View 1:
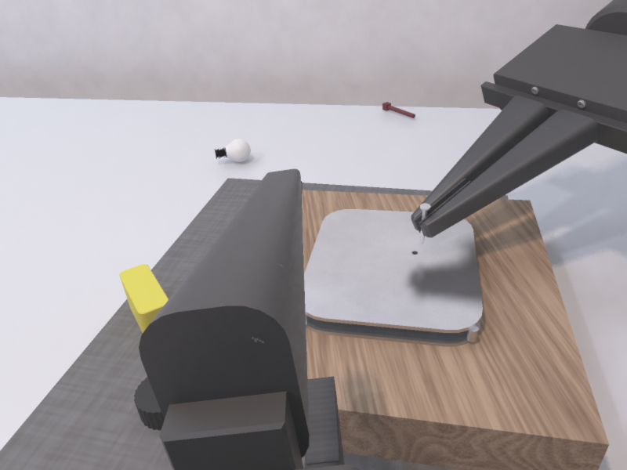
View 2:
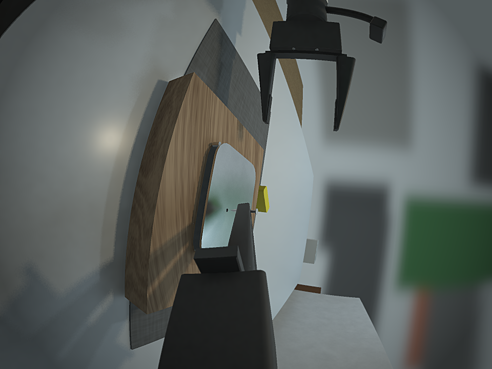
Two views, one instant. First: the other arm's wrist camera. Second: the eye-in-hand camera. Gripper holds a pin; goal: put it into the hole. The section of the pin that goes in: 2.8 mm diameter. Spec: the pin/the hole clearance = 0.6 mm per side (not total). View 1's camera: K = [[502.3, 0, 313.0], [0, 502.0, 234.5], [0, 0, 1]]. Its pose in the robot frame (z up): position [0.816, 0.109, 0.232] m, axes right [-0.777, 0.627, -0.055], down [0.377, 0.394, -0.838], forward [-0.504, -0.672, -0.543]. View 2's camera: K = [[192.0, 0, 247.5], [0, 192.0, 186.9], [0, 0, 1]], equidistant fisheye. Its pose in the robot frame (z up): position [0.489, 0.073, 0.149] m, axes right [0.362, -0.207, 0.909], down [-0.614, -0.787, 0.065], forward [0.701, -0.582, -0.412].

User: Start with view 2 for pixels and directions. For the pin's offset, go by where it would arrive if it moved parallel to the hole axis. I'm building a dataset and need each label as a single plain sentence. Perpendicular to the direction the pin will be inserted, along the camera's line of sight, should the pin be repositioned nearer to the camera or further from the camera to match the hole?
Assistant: It should be repositioned further from the camera.

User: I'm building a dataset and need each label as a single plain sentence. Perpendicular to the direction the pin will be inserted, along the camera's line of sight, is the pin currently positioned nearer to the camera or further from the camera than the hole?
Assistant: It is positioned nearer to the camera.

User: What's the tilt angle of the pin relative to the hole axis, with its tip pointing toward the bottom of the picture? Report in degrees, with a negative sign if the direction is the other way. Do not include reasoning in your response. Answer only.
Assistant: 4
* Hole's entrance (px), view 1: (414, 252)
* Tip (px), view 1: (421, 245)
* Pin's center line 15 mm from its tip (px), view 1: (423, 225)
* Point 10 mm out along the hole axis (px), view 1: (415, 239)
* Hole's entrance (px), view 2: (227, 210)
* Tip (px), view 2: (230, 210)
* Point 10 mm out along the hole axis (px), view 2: (235, 211)
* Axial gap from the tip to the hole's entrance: 6.5 mm
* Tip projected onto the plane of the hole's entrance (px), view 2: (225, 209)
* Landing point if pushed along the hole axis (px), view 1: (421, 253)

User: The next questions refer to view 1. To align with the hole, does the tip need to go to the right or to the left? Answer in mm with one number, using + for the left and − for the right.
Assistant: 3.8

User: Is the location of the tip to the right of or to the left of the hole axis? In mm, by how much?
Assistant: Right, 3.8 mm

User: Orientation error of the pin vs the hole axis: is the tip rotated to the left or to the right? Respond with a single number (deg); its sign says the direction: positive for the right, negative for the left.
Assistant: -1
